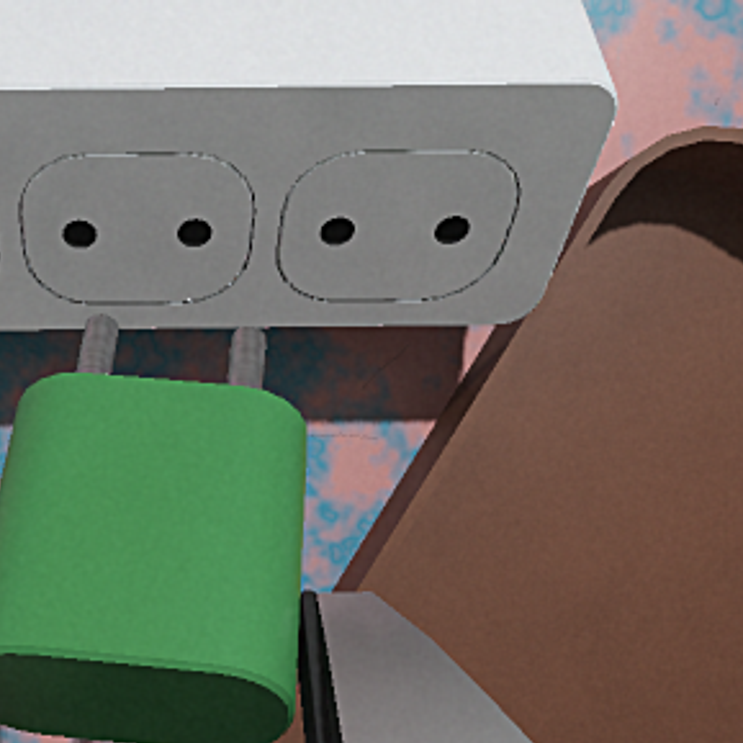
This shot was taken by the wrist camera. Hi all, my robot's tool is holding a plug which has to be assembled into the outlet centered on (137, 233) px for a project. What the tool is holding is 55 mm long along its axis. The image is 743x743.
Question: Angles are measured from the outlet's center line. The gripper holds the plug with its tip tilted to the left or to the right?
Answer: The tip is tilted to the right.
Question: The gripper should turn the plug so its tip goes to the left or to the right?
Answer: So the tip goes to the left.
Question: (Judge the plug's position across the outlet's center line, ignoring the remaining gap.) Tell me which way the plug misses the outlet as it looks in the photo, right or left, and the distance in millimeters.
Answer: Right, 5.2 millimeters
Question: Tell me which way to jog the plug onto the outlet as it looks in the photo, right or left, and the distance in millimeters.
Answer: Left, 5.2 millimeters
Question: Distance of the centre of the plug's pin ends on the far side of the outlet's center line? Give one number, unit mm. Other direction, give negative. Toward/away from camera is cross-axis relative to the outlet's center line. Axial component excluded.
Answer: -20.7
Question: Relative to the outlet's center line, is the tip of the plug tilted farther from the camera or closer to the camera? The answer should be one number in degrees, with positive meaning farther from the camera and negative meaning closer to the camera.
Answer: +1
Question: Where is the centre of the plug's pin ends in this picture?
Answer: (175, 330)
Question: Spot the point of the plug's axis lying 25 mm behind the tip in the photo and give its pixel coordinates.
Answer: (154, 481)
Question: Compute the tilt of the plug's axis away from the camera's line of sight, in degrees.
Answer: 44
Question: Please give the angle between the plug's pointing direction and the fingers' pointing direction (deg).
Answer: 7
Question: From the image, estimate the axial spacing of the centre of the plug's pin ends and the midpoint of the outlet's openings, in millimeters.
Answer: 43.4
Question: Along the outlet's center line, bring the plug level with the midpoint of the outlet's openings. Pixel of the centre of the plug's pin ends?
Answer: (166, 119)
